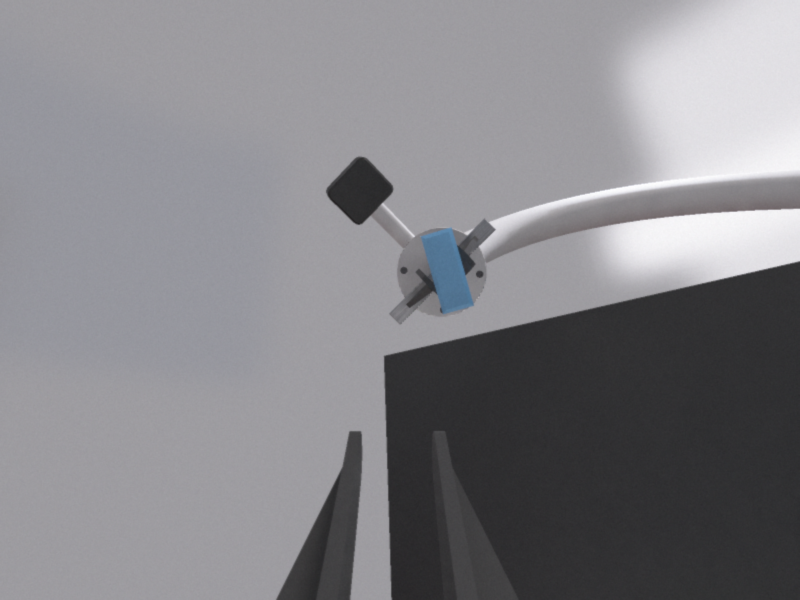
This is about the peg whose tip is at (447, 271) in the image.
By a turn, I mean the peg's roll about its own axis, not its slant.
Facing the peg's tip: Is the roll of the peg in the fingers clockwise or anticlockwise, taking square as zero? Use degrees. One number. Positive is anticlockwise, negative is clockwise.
-29

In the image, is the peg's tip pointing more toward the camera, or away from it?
Toward
